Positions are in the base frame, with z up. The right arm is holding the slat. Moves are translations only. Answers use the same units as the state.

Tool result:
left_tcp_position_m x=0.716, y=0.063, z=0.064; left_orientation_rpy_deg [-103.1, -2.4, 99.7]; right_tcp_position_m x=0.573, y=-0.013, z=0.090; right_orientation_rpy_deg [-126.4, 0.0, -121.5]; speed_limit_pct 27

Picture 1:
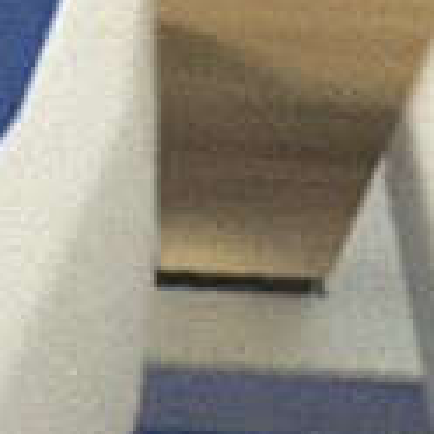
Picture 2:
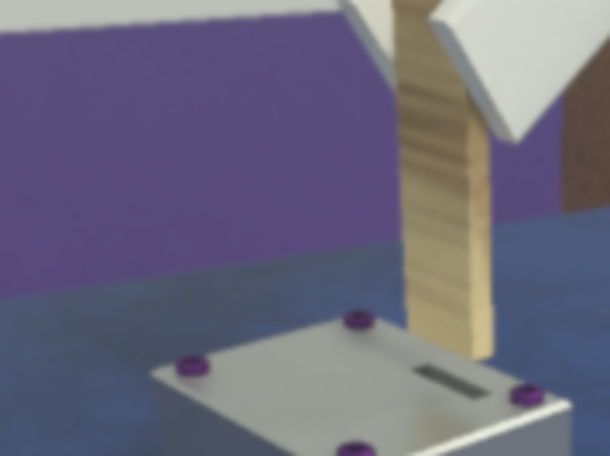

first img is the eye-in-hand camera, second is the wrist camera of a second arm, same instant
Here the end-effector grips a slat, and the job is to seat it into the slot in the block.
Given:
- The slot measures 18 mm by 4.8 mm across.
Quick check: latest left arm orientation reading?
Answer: [-103.1, -2.4, 99.7]
